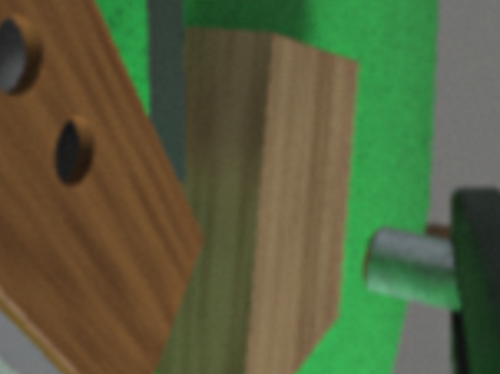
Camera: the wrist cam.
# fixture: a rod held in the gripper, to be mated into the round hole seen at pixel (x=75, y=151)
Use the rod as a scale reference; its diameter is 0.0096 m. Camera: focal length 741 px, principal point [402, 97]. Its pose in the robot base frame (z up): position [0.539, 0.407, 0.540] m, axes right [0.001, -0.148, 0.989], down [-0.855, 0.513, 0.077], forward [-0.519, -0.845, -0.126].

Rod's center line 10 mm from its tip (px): [435, 271]
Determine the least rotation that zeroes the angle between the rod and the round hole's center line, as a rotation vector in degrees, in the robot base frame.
[9, 1, 0]
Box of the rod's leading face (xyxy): [362, 231, 379, 280]
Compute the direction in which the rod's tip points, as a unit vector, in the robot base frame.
[0.01, -0.16, -0.99]
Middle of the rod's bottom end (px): [371, 255]
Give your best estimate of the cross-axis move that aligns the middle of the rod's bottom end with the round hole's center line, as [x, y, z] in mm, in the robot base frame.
[12.8, -2.1, 0.0]
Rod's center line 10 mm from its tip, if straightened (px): [437, 263]
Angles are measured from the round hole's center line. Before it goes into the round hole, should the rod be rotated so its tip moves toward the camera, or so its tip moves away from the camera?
It should be rotated so its tip moves toward the camera.
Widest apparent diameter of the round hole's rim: 71 px
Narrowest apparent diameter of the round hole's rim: 39 px
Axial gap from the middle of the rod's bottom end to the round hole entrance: 45.3 mm
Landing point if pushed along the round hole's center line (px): [87, 225]
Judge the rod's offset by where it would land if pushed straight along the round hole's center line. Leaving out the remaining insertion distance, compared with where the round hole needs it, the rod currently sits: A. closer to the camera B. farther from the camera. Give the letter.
B
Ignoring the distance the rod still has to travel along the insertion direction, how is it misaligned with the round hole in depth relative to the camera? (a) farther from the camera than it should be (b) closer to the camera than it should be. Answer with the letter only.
a
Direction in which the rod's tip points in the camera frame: [-0.95, -0.17, 0.26]
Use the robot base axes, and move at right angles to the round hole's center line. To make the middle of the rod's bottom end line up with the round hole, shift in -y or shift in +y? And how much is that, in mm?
-y, 2.1 mm
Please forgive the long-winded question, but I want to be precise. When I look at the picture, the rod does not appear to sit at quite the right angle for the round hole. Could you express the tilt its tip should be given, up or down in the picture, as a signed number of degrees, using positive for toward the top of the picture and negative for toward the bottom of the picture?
-7°
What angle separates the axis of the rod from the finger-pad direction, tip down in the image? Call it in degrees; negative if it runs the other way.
-6
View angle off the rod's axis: 75°
